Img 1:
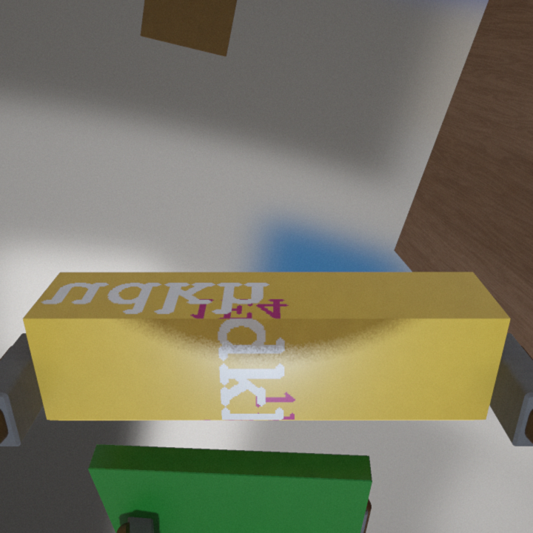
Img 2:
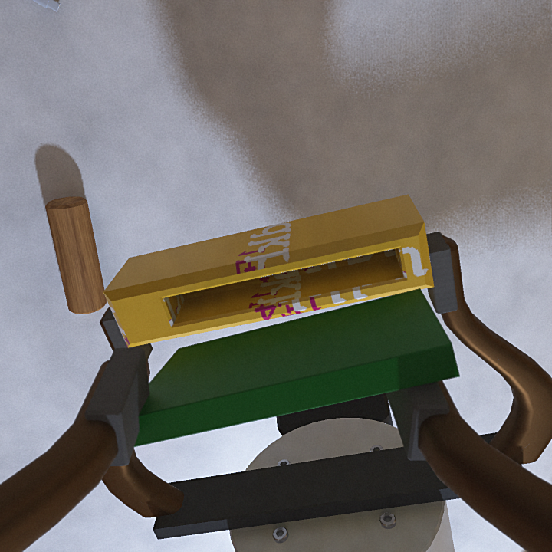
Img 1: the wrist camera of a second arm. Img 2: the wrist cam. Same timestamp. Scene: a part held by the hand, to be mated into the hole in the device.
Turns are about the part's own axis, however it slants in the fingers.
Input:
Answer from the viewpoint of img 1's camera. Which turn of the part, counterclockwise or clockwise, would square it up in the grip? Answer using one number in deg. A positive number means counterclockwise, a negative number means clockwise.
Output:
16

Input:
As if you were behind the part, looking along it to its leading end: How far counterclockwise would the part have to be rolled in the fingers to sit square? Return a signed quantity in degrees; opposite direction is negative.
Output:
-16

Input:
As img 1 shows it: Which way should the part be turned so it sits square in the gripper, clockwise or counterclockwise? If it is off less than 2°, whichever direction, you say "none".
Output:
Counterclockwise
